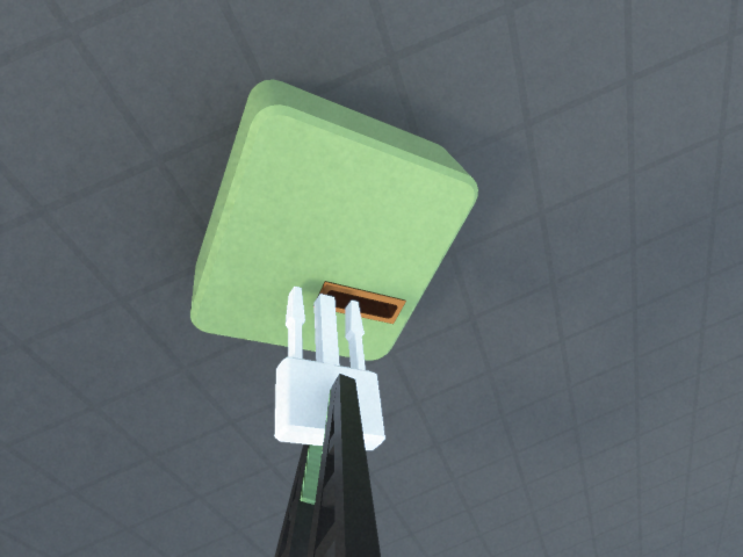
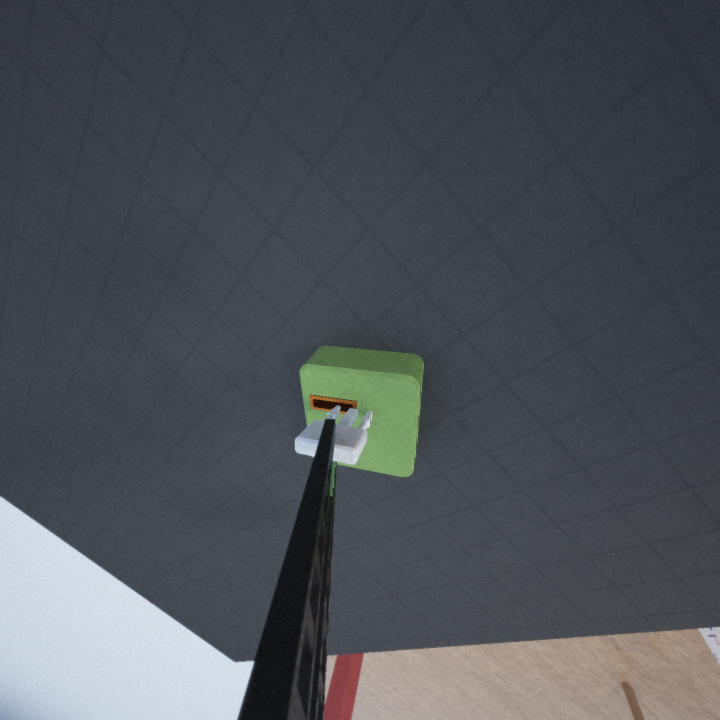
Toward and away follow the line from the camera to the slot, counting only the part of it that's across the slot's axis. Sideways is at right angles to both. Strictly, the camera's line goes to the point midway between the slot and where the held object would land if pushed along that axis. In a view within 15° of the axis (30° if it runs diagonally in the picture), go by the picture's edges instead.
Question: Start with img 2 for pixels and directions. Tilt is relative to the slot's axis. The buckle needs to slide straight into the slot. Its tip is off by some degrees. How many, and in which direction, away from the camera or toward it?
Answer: 14 degrees, away from the camera.
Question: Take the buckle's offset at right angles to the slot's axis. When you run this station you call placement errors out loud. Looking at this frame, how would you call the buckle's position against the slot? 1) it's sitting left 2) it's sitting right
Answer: 2
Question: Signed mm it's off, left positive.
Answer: -12.1 mm
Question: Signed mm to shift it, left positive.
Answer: 12.1 mm
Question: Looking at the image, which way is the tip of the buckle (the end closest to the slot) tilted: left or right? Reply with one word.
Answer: right
